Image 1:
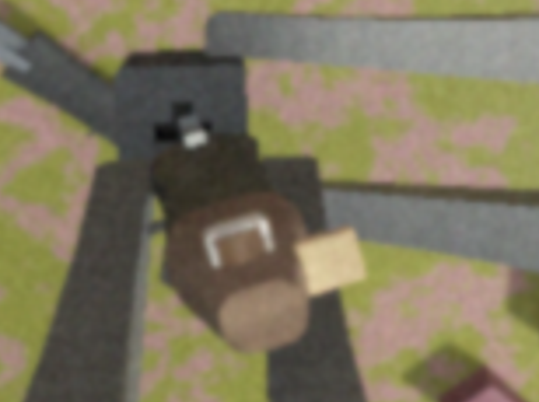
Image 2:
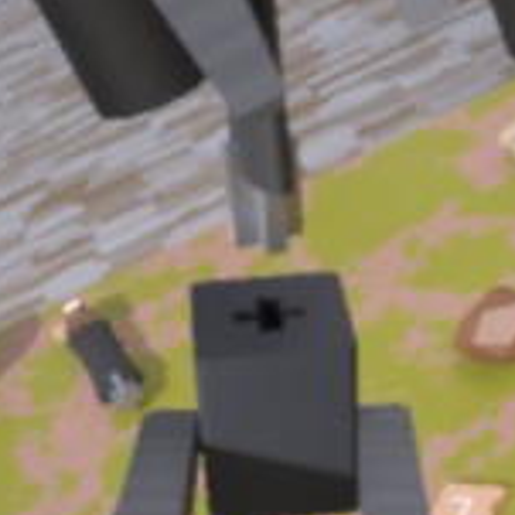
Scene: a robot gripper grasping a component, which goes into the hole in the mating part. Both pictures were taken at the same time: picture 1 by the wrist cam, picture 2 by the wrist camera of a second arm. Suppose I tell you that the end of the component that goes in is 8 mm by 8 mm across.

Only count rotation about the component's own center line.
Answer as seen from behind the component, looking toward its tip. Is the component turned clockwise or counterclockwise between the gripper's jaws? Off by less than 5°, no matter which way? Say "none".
Counterclockwise
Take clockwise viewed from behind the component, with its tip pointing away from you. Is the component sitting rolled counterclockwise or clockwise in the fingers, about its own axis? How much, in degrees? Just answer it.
Counterclockwise, 14°
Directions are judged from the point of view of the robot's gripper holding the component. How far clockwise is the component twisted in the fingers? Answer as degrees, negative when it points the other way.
-14
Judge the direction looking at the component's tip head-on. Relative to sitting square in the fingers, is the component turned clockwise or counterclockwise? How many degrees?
Clockwise, 14°
